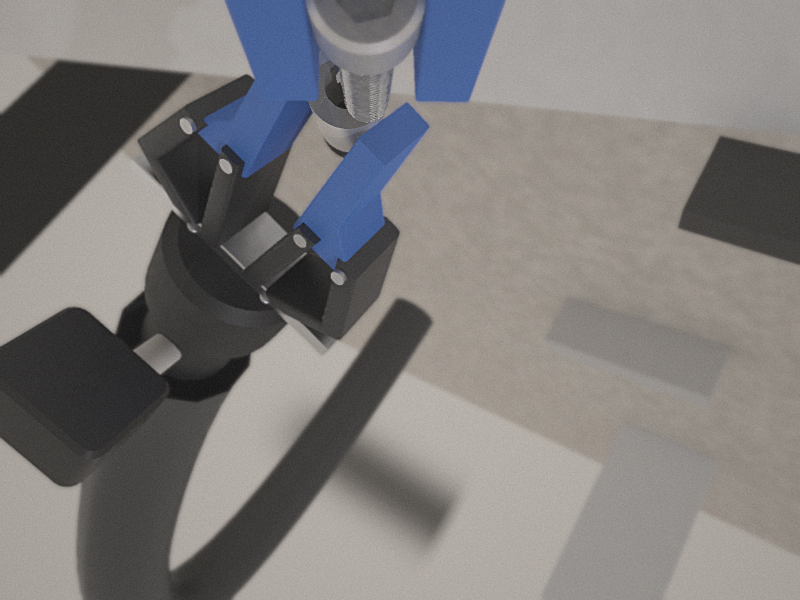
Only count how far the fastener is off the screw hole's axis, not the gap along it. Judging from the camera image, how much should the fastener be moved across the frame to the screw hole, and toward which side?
4 mm toward the left

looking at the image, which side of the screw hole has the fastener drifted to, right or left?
right

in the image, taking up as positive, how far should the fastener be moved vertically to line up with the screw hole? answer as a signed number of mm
+3 mm

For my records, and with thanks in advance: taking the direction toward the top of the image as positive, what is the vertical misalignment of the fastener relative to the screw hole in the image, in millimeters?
-3 mm

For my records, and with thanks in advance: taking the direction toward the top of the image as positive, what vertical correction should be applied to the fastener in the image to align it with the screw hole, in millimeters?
+3 mm
